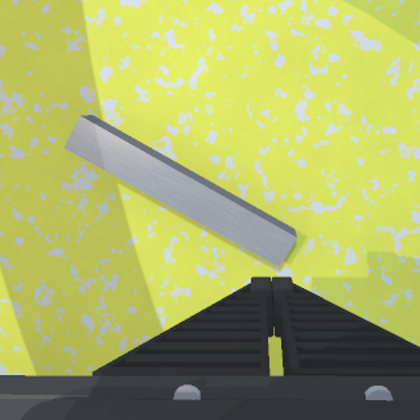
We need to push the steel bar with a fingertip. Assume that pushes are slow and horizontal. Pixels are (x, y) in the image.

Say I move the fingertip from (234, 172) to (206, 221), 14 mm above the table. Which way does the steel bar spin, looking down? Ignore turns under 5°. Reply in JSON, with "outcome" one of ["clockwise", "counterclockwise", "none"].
{"outcome": "clockwise"}
